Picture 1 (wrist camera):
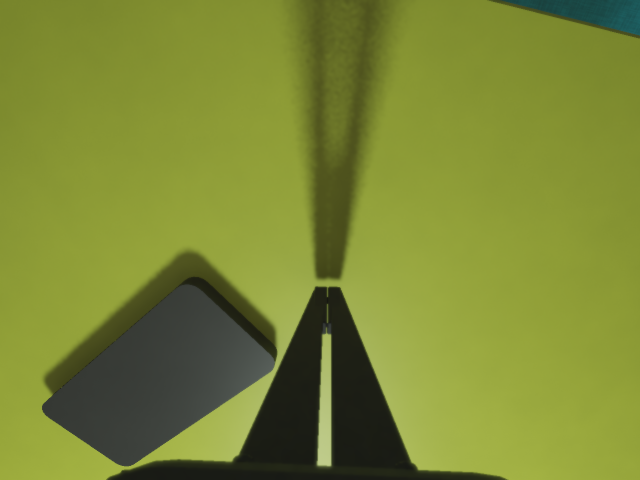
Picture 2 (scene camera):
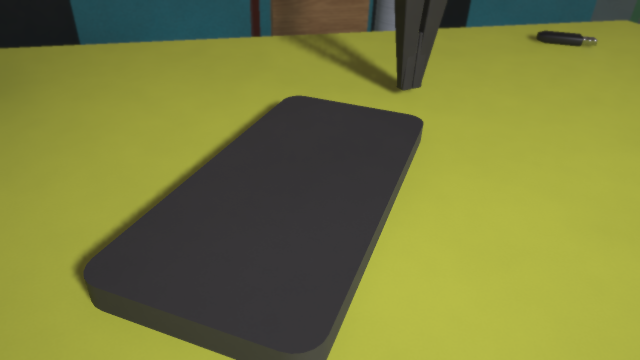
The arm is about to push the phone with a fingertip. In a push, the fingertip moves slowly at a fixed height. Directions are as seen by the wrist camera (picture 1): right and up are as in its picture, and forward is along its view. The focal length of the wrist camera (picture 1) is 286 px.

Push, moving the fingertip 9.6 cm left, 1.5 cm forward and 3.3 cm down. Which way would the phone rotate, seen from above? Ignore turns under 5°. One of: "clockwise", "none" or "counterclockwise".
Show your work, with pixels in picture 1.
The push goes from (327, 291) to (173, 340).
In picture 1, it goes mostly left.
The center of mass is at (156, 382).
The push's line passes above the center of mass.
Pushing left, above the center of mass, turns it counterclockwise.
Answer: counterclockwise
